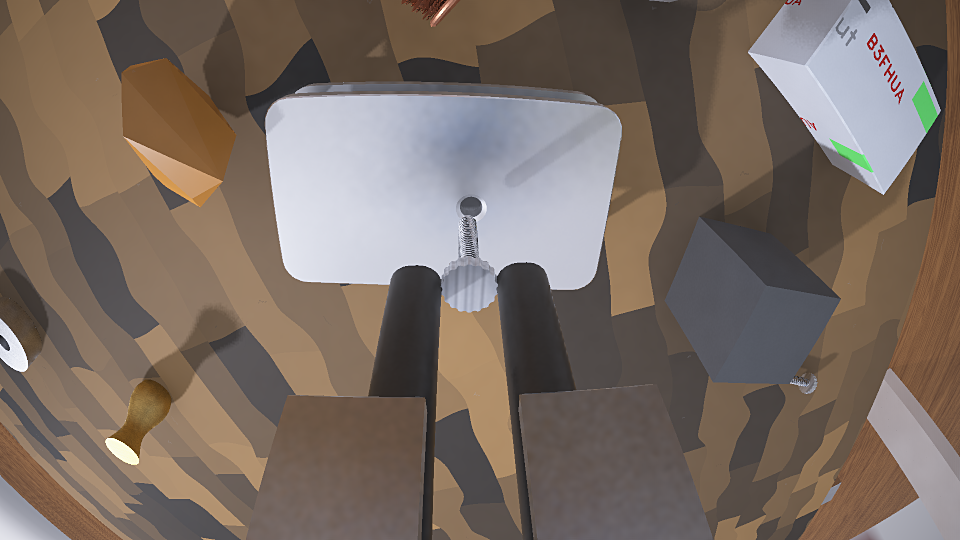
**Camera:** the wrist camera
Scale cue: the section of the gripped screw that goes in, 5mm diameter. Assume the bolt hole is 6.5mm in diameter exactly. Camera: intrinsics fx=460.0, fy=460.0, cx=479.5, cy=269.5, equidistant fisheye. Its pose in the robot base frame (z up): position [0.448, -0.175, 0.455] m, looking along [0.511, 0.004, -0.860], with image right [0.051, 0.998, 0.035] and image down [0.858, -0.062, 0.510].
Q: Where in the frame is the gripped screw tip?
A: (467, 223)
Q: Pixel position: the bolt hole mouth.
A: (471, 208)
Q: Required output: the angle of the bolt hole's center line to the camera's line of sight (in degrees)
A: 23°
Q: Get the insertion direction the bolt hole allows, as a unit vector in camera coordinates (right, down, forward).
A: [-0.04, -0.51, 0.86]
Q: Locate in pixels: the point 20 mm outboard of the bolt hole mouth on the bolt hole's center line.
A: (472, 240)
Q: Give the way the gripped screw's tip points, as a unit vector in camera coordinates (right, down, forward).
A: [-0.04, -0.51, 0.86]
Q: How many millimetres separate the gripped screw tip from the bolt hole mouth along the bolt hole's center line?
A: 7.7 mm
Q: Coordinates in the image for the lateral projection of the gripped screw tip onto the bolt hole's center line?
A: (471, 219)
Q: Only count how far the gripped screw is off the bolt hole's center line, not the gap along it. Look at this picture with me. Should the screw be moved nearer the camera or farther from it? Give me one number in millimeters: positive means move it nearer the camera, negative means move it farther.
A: +0.9 mm
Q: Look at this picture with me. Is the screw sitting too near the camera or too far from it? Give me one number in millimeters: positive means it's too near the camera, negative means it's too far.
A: -0.9 mm
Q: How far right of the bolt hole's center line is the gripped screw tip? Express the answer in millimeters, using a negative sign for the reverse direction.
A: -1.1
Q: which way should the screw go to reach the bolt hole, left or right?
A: right
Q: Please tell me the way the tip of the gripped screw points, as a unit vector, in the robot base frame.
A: [0.00, 0.00, -1.00]
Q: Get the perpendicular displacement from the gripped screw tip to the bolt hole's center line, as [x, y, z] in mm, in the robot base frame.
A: [-0.9, 1.2, 0.0]
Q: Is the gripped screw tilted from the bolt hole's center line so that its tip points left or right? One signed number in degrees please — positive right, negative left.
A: 0
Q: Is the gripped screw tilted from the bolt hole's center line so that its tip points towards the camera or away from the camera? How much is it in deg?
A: 0°
